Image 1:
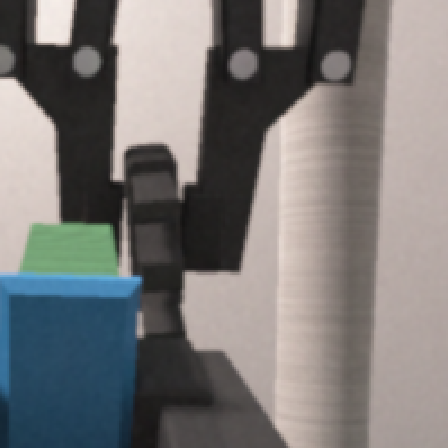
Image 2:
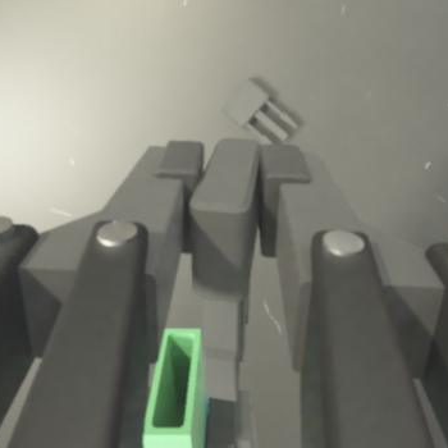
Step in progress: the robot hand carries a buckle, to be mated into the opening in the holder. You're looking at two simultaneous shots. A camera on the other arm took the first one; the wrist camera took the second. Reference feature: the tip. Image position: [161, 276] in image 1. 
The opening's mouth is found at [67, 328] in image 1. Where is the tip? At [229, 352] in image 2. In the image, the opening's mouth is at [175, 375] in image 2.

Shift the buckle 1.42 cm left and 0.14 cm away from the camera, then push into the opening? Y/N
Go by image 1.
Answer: No. Swing the buckle's tail end 3° left, pivoting on its tip. Turn it 7° counterclockwise, as seen from its tail end. Then make that move, and guide it straight in.
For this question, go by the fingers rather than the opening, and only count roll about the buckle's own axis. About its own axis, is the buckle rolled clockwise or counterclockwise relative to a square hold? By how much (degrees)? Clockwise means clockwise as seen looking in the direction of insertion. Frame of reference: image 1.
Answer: Clockwise, 7°
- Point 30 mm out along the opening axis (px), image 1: [69, 268]
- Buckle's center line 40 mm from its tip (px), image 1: [151, 221]
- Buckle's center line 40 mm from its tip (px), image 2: [230, 191]
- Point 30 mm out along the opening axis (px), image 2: [162, 275]
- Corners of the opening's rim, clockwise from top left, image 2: [168, 333], [194, 333], [183, 428], [150, 428]
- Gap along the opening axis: 1.21 cm
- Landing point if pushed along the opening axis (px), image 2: [231, 391]
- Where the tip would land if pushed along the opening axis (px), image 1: [171, 302]
